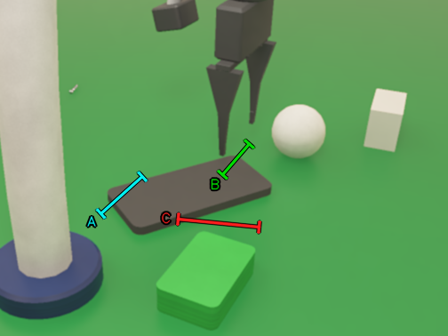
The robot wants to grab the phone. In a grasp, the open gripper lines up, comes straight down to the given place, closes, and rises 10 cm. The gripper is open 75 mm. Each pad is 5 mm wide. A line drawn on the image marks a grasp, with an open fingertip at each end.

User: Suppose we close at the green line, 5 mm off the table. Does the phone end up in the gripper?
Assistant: No.
